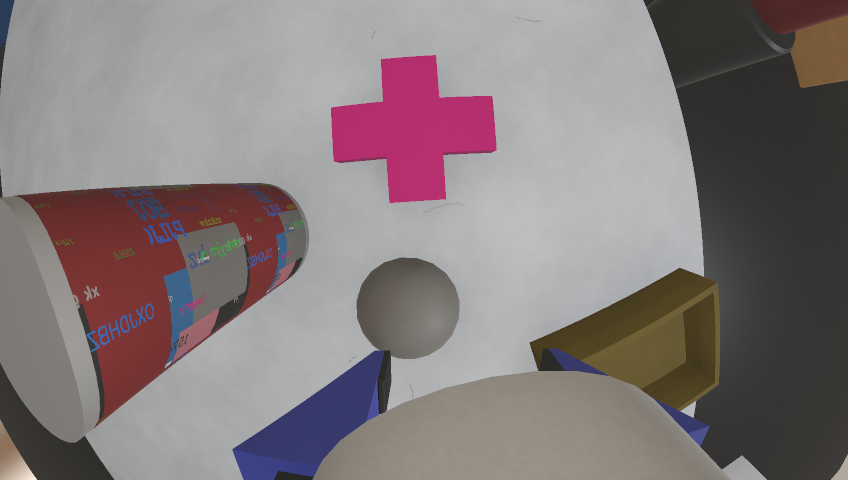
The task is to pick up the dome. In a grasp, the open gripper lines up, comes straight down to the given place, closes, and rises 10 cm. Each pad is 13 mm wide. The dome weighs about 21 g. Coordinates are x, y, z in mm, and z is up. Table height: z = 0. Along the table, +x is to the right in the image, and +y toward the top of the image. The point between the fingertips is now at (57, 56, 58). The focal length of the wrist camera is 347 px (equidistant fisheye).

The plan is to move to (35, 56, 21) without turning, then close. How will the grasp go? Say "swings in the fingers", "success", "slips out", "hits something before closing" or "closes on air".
slips out

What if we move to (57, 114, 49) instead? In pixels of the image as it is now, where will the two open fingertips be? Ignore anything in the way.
(390, 189) and (544, 193)

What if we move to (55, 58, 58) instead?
(384, 361) and (534, 359)

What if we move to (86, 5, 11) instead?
(456, 403) and (551, 398)

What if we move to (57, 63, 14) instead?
(398, 304) and (511, 305)
